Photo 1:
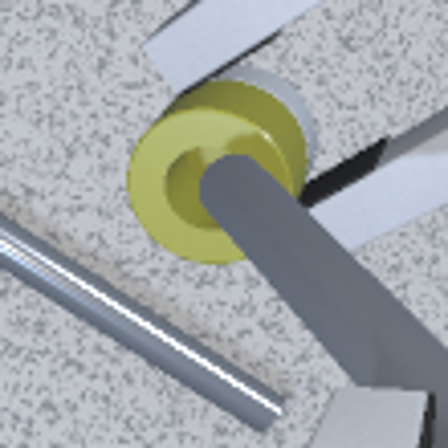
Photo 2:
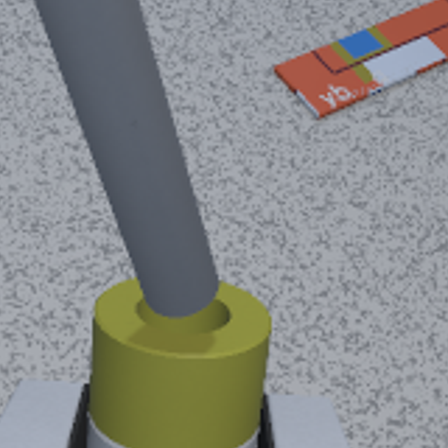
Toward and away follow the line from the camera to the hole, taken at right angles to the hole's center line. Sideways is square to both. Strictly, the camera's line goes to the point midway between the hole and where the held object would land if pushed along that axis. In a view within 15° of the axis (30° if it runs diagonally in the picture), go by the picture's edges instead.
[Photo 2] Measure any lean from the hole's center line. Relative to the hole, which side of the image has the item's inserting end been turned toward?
Right

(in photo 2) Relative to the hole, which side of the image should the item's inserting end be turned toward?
Left

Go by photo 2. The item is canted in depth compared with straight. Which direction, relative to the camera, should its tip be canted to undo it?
Toward the camera

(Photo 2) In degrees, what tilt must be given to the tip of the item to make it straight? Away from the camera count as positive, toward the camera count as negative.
-23.8°

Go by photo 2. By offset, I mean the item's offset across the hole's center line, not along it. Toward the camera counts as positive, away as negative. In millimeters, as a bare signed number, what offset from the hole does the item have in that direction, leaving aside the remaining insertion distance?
5
